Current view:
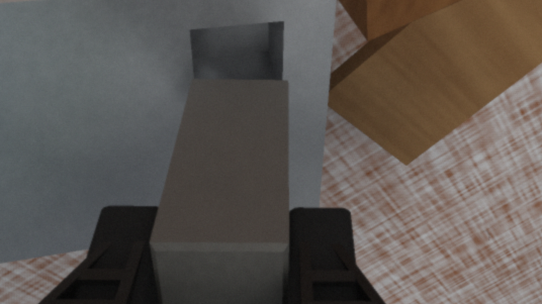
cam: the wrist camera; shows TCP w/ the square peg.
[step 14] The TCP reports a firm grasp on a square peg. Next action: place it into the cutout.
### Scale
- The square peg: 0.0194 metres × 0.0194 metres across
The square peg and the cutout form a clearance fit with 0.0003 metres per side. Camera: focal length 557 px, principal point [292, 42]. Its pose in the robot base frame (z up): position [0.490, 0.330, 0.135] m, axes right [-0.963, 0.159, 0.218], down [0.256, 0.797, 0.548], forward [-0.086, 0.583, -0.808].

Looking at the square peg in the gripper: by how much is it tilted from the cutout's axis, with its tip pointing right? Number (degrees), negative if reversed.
11

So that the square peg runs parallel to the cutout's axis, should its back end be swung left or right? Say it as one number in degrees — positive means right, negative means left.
11

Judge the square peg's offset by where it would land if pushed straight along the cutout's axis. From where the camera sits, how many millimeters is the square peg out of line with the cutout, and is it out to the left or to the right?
1.9 mm, to the left

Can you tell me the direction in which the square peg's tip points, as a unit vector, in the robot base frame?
[-0.20, 0.10, -0.98]

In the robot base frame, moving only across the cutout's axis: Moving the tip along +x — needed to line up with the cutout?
No

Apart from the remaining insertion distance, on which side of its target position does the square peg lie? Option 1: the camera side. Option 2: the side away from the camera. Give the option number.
2

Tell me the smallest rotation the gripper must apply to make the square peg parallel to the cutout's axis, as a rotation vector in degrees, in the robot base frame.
[-6, -11, 0]

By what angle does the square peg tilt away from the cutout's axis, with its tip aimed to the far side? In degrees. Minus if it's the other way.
5

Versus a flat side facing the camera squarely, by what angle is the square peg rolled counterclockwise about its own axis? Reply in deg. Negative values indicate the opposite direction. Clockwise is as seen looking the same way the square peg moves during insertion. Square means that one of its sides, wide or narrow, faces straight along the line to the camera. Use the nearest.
6

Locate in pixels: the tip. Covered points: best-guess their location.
[241, 115]

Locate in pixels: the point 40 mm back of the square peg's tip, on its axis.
[223, 280]

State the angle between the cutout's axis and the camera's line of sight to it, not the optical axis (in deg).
37 degrees

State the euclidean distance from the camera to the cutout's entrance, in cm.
12.3 cm

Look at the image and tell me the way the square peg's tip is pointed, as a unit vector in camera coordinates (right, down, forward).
[-0.01, -0.51, 0.86]

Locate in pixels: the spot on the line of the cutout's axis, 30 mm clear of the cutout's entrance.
[262, 162]

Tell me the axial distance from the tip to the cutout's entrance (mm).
9.9 mm

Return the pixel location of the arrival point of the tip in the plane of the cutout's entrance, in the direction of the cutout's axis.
[235, 86]

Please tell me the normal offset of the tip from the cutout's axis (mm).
6.4 mm
